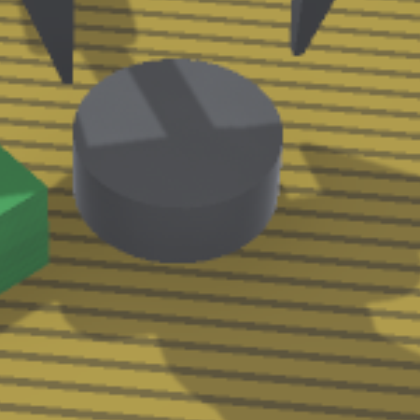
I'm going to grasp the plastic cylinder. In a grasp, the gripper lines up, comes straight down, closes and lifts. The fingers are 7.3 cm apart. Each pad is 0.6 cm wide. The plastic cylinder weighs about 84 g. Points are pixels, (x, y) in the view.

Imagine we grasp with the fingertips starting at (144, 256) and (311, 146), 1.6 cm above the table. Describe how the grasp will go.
It slips out as the fingers close.
